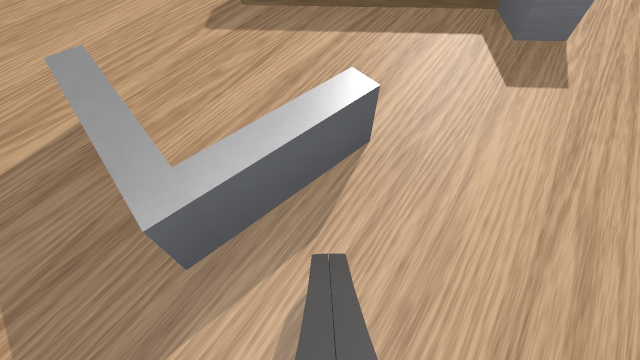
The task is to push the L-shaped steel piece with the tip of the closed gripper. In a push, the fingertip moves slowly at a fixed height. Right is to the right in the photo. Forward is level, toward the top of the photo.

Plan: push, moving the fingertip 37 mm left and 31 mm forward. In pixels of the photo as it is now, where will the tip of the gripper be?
[231, 182]

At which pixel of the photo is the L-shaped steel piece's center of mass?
[196, 147]

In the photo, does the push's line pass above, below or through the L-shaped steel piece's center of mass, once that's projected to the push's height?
Through it

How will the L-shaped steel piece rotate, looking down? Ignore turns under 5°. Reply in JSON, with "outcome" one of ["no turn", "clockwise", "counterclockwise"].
{"outcome": "no turn"}

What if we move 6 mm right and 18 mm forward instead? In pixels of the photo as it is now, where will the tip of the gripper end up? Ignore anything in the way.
[343, 212]
